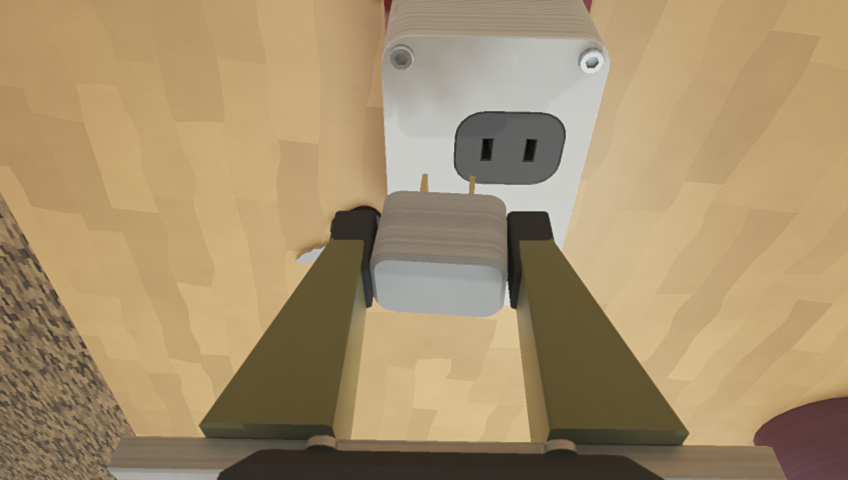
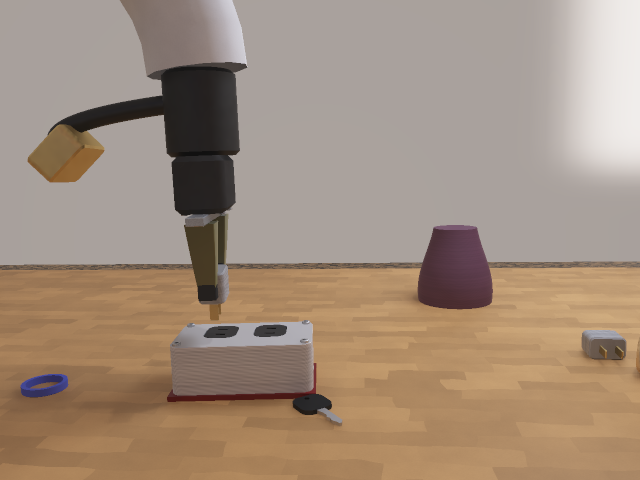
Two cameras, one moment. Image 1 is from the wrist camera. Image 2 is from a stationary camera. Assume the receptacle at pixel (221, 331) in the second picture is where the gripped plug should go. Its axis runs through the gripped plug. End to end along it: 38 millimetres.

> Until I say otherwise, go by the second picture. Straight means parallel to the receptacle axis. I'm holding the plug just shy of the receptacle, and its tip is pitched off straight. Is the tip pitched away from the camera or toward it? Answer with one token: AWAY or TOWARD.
AWAY
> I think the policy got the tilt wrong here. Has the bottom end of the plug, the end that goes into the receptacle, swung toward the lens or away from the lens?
away
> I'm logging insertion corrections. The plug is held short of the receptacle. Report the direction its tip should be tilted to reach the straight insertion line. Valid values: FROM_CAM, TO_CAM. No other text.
TO_CAM
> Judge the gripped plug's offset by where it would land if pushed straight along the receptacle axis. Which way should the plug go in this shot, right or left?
It should go right.
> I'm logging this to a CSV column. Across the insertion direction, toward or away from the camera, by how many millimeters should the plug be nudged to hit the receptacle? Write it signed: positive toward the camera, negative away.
-17.4
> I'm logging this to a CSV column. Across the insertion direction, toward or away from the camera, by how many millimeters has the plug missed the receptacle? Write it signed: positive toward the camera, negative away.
17.4
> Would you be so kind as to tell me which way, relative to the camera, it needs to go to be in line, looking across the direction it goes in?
Away from the camera
